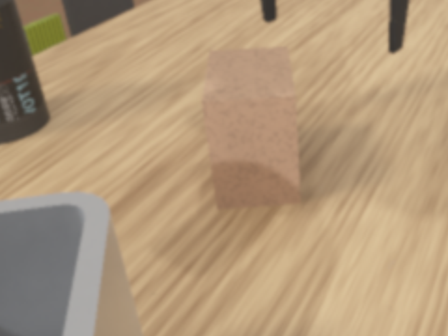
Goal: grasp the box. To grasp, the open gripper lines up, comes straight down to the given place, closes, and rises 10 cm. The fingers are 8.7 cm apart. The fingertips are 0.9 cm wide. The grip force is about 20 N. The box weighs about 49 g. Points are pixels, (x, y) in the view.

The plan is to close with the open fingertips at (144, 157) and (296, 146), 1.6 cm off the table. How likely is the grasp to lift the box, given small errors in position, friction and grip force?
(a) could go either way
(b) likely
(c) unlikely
a
